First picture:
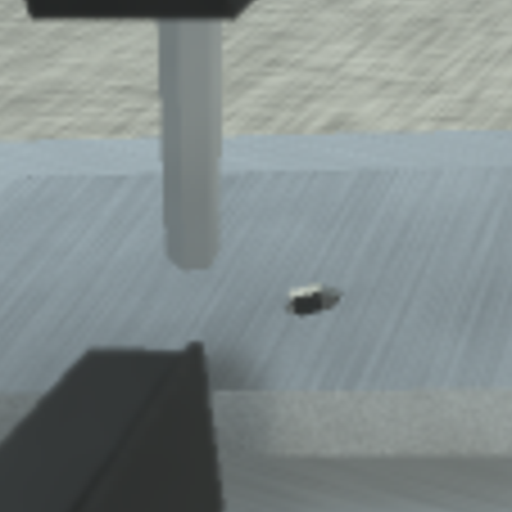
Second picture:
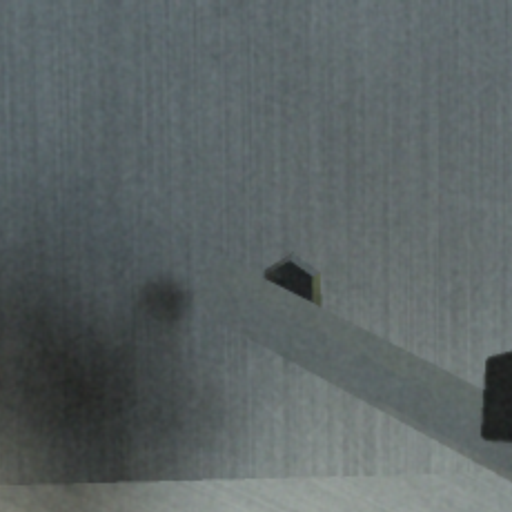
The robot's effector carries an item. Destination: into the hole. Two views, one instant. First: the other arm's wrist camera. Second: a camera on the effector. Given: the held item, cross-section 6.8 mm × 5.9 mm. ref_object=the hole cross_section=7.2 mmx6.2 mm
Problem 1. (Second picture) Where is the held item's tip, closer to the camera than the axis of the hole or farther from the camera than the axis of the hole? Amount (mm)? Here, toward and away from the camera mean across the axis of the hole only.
closer, 14 mm
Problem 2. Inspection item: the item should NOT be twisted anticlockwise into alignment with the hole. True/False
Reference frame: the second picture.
False
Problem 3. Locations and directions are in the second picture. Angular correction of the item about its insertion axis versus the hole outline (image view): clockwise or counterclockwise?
counterclockwise
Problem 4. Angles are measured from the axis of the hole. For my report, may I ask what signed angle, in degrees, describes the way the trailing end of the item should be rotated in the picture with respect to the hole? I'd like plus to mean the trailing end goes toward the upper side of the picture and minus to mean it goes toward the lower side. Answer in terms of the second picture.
+27°
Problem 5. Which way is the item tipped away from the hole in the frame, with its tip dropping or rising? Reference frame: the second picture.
rising
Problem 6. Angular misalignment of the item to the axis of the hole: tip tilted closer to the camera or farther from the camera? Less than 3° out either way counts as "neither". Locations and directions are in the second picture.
closer
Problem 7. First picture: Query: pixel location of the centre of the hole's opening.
x=310, y=299
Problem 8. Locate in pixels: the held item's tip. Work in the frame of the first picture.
x=192, y=253
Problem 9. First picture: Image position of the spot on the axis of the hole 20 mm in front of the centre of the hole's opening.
x=281, y=157
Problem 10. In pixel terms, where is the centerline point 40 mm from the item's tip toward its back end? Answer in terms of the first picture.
x=190, y=37
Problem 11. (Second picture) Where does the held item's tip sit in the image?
x=213, y=286
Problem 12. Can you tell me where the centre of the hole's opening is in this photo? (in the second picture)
x=293, y=290
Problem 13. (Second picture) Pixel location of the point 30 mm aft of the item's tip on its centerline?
x=409, y=389
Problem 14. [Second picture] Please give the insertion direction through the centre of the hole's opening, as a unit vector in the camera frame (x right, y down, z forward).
[-0.48, -0.06, 0.88]
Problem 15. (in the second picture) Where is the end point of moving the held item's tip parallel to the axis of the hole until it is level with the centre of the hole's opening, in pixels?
x=187, y=291
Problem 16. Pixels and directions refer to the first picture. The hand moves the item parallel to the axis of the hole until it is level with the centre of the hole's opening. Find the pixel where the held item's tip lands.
x=205, y=303
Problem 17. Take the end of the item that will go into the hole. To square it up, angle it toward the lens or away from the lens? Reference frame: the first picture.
Toward the lens
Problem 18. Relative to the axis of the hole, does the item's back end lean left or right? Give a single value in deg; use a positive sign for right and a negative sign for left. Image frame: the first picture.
8
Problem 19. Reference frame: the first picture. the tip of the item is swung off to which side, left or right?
left
